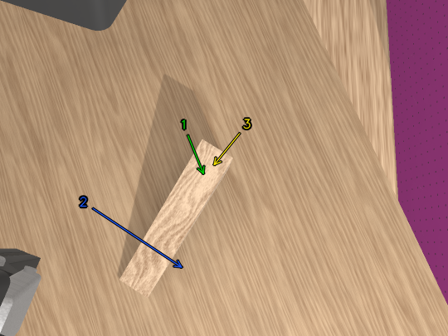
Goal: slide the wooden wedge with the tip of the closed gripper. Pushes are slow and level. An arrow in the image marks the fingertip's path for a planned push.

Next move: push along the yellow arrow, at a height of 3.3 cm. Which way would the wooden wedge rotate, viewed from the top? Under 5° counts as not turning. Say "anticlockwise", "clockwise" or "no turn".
no turn
